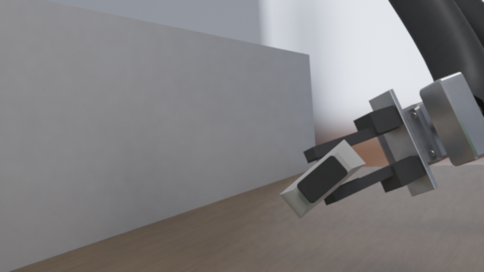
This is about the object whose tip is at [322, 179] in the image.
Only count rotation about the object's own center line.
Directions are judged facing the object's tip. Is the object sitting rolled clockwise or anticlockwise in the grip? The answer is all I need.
Anticlockwise

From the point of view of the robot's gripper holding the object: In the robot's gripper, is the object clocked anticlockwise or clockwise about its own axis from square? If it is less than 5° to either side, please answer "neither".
Clockwise

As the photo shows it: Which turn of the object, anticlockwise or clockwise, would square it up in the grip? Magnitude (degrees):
Clockwise, 18°
